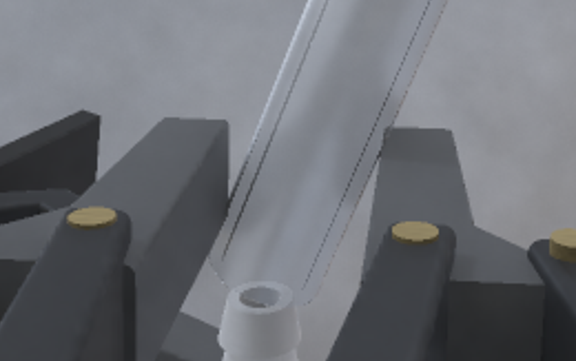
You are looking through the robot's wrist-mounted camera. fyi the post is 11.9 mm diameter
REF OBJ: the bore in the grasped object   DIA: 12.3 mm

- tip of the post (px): (259, 297)
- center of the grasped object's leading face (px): (264, 269)
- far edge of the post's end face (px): (260, 281)
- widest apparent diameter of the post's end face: 65 px
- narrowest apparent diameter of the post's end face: 32 px
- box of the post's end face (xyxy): [227, 281, 292, 313]
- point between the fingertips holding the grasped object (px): (305, 172)
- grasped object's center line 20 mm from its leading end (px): (315, 149)
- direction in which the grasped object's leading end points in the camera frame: [-0.37, 0.88, 0.31]
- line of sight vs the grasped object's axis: 57°
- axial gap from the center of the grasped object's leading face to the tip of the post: 5.4 mm
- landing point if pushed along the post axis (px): (264, 304)
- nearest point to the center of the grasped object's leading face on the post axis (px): (259, 262)
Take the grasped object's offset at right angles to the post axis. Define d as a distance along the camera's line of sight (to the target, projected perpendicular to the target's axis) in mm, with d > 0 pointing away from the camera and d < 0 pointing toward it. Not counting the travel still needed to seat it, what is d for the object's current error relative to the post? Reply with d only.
-2.1
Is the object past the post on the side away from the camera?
No
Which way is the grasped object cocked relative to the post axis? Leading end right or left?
left
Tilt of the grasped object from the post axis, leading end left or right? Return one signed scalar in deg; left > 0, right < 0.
20
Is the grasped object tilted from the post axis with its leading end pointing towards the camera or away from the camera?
away
